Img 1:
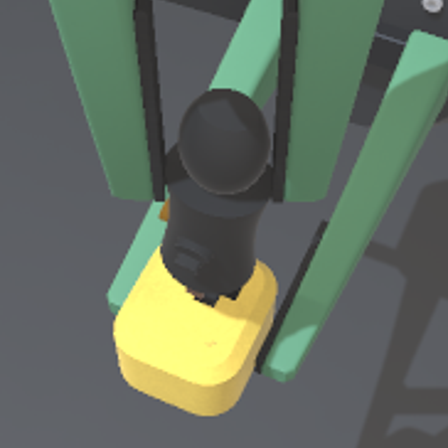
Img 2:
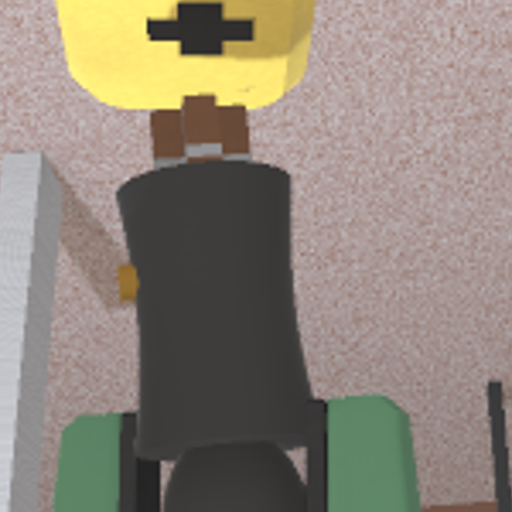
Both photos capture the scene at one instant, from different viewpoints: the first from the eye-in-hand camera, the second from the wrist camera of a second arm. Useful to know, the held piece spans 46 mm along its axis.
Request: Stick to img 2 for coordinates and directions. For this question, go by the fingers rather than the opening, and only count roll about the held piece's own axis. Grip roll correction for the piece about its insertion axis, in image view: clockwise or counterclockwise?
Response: counterclockwise

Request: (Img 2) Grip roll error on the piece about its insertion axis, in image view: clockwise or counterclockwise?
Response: clockwise

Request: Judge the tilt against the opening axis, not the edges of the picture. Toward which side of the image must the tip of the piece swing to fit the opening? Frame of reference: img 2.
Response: Right

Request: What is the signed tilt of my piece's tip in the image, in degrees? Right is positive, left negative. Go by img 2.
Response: -5°

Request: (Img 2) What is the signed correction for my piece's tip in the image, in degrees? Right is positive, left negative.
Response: 5°

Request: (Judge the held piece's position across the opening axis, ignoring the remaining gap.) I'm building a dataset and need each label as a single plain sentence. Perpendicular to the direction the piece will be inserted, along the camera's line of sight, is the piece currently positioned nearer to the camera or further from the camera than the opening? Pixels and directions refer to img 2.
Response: It is positioned further from the camera.

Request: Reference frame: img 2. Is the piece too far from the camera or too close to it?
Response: Too far from the camera, by 4 mm.

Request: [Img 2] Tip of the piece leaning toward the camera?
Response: Yes
